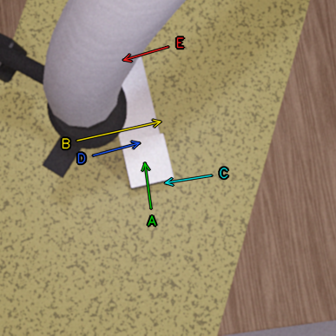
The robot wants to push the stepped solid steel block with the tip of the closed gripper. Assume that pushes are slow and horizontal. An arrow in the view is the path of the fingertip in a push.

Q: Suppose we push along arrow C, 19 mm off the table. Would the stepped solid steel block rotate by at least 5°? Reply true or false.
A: true

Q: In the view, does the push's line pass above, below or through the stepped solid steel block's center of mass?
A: Below it

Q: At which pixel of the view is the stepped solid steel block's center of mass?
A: [141, 141]

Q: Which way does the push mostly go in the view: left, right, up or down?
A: left
